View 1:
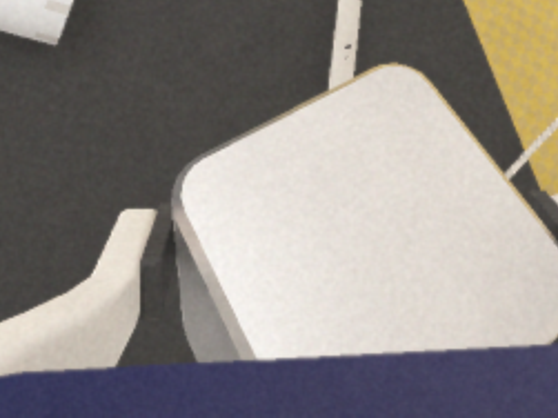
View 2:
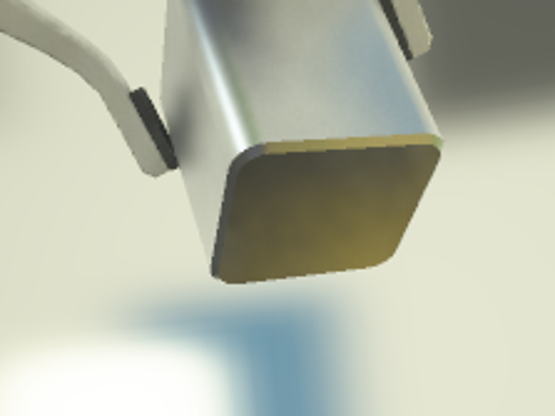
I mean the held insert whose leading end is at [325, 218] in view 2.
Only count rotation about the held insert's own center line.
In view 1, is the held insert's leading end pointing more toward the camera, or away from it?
away
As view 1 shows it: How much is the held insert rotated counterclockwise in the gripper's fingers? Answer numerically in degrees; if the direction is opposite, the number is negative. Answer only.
29
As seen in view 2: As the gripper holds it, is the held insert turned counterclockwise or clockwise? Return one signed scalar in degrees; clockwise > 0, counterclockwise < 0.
29
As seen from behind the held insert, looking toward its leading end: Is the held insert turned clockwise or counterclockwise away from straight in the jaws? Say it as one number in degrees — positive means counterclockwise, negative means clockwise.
29
